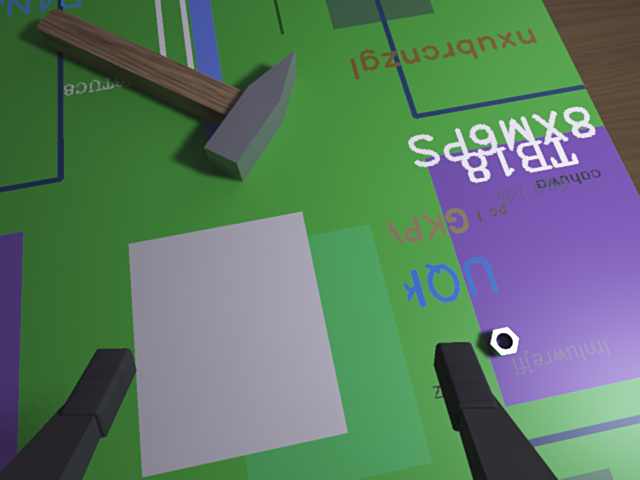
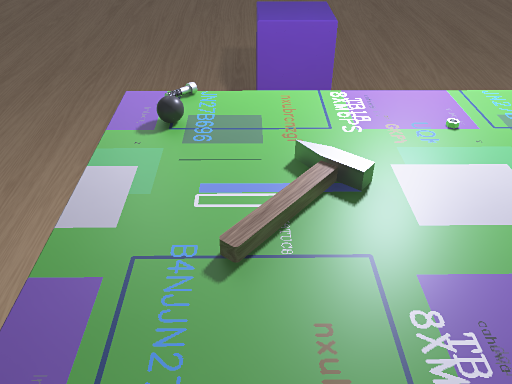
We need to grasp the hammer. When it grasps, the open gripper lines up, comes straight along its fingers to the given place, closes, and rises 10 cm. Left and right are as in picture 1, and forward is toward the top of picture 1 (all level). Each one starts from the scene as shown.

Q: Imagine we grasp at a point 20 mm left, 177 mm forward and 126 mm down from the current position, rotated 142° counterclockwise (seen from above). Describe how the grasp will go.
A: It's held firmly, and lifts cleanly.

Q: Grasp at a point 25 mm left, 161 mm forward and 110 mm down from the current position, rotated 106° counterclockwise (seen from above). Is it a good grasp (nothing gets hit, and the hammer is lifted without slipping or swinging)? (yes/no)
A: no

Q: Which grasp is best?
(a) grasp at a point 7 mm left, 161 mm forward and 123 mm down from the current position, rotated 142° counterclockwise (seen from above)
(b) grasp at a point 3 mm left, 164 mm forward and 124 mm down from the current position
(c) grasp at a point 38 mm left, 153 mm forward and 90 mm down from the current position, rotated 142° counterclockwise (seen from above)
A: (a)

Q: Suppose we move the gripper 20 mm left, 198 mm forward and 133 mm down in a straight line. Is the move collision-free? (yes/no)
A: no

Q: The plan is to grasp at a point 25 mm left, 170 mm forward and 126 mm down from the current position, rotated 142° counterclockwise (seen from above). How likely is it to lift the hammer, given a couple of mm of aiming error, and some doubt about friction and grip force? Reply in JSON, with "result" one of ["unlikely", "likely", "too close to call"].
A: {"result": "likely"}
